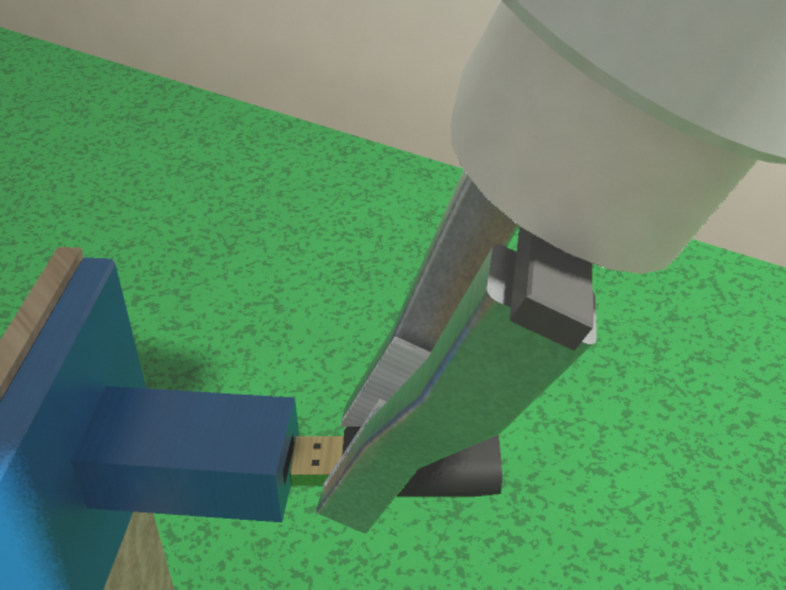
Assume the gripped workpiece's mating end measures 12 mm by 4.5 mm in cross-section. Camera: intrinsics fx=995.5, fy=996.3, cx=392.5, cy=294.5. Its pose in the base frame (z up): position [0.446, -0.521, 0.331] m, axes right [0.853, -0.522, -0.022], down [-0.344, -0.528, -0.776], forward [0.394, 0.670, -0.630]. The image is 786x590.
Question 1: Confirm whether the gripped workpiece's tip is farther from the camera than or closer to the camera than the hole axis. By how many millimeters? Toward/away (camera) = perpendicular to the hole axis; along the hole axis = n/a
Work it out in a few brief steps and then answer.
Tip at (292, 461), hole at (288, 459)
Gap along the axis ≈ 0.7 mm
Pushed straight in, it lands at (289, 460)
Its miss has a component of 1.3 px farther from the camera
Scale that way ≈ 0.8 px/mm
Offset = 1.3 / 0.8 = 1.6 mm
=> 1.6 mm farther

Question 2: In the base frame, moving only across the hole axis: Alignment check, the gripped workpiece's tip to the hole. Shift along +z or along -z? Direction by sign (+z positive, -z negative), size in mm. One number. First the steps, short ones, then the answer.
Move down in the image ≈ -0.4 mm, along [-0.46, -0.60, -0.66]
Move farther from the camera ≈ -1.6 mm, along [0.40, 0.52, -0.76]
z: -0.4 × -0.66 + -1.6 × -0.76 = 1.5 mm
=> 1.5

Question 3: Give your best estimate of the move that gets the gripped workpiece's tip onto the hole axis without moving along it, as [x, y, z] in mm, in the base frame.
[-0.4, -0.6, 1.5]

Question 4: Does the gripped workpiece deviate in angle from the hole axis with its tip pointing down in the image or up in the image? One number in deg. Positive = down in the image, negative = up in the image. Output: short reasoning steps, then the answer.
Tip at (292, 461)
30 mm back along its center line: (420, 461)
If it were straight, that would be at (419, 469)
The difference has a component of 8.5 px up in the image
At about 4.34 px/mm, that's 8.5 / 4.34 = 2.0 mm
Its rear end leans asin(2.0 / 30) = 4° that way, so its tip points down in the image
=> 4

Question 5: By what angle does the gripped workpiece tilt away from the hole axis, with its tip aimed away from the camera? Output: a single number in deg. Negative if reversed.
-4

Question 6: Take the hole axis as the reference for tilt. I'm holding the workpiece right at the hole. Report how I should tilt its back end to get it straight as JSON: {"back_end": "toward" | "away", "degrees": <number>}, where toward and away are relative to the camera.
{"back_end": "toward", "degrees": 4}

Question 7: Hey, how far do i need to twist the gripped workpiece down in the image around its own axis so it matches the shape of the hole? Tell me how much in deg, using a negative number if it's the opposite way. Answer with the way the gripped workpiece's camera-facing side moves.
1

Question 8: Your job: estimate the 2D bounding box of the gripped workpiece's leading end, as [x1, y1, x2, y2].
[289, 435, 295, 487]

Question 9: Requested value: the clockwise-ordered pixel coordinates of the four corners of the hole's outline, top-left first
(292, 432), (294, 446), (284, 486), (282, 472)

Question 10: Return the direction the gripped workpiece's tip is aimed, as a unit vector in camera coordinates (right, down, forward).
[-1.00, 0.00, 0.02]

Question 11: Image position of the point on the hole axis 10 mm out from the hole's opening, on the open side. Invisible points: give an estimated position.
(330, 461)

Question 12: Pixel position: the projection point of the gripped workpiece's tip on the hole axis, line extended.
(291, 459)
